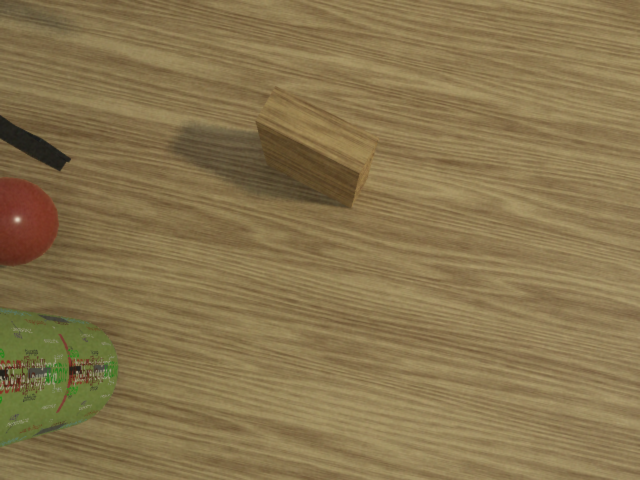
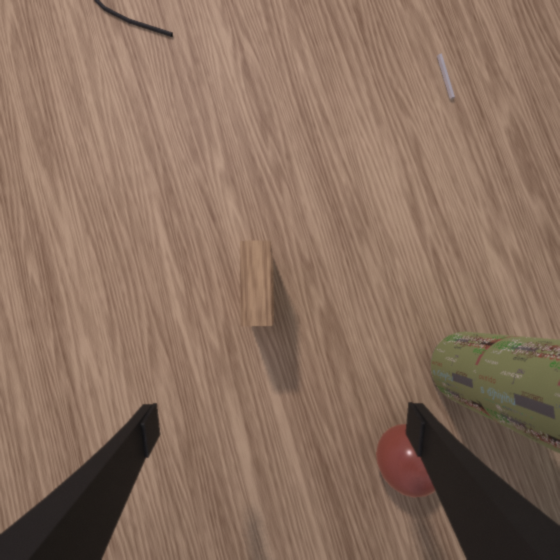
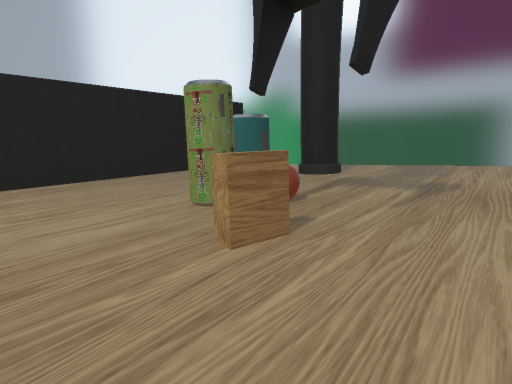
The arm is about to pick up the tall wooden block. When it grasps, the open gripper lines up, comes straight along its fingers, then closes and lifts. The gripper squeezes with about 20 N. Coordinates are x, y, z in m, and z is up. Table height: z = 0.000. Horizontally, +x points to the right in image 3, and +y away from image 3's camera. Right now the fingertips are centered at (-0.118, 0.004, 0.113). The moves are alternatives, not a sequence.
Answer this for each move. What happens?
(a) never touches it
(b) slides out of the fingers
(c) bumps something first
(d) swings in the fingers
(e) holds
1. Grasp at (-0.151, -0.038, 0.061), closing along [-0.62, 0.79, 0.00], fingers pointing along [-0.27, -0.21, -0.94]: e
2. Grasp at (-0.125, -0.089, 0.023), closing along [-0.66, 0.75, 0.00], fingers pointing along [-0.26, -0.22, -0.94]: c
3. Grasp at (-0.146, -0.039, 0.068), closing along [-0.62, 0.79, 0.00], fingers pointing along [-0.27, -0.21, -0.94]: a
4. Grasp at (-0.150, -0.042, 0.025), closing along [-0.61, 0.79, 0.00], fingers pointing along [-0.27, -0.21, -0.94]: e
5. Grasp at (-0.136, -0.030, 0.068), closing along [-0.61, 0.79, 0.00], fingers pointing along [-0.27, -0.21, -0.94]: a
